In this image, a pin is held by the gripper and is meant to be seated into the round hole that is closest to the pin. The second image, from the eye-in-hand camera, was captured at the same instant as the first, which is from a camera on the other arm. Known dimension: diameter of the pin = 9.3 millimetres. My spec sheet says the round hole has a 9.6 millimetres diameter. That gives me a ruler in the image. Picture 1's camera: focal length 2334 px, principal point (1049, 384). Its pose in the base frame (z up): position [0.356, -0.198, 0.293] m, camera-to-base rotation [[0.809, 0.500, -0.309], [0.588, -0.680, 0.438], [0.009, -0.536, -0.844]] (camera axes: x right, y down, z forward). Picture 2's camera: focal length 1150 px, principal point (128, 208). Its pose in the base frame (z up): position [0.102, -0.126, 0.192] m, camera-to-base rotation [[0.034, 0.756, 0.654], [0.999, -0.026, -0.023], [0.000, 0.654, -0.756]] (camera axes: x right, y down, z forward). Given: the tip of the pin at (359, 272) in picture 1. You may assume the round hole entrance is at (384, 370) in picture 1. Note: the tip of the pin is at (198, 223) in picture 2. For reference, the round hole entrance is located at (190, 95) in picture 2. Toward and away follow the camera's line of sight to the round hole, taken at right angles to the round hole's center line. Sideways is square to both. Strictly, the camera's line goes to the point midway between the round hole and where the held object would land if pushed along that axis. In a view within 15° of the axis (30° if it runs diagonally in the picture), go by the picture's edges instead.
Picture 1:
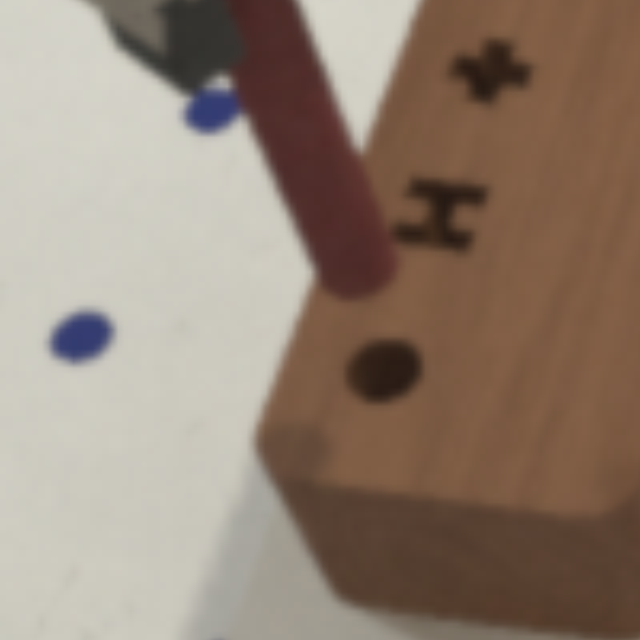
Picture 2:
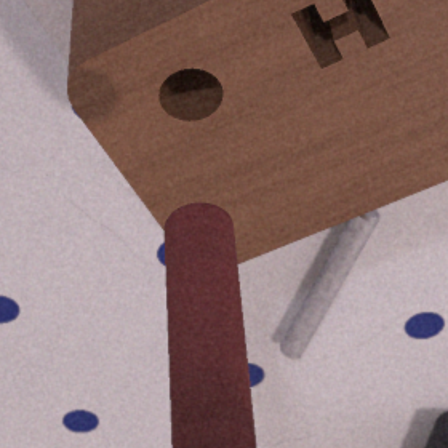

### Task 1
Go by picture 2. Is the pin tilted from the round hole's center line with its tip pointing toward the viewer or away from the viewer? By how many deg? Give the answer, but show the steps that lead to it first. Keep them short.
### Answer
Tip at (198, 223)
30 mm back along its center line: (210, 397)
If it were straight, that would be at (210, 397)
The difference has a component of 0.0 px away from the viewer
At about 5.64 px/mm, that's 0.0 / 5.64 = 0.0 mm
Its tail end leans asin(0.0 / 30) = 0° that way
Final answer: 0 degrees

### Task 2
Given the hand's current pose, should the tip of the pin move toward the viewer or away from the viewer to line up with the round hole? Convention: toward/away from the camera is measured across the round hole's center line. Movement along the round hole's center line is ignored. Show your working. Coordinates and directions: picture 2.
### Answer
Picture 2: tip at (198, 223), round hole at (190, 95)
Picture 1: tip at (359, 272), round hole at (384, 370)
Let g be the gap along the axis, d the offset away from picture 2's camera, and s the offset to the right in picture 2
s ≈ -0.2 mm
In picture 2 it looks 17.2 mm out along the axis: 0.58 g + 0.82 d = 17.2
In picture 1 it looks 11.3 mm out along the axis: 0.58 g - 0.7 d + 0.41 s = 11.3
Solving: g = 24.2 mm, d = 3.8 mm
Final answer: Toward
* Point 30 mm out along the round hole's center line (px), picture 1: (321, 224)
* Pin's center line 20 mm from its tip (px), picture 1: (314, 163)
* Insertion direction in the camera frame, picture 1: [-0.01, 0.54, 0.84]
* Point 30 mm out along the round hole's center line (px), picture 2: (200, 230)
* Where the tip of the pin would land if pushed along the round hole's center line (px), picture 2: (191, 116)
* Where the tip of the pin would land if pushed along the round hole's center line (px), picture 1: (407, 386)

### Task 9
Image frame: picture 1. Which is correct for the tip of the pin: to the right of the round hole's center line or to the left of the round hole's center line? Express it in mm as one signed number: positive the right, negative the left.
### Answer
1.8

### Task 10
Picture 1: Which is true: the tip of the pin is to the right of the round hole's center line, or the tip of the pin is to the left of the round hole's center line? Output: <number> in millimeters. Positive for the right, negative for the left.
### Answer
1.8
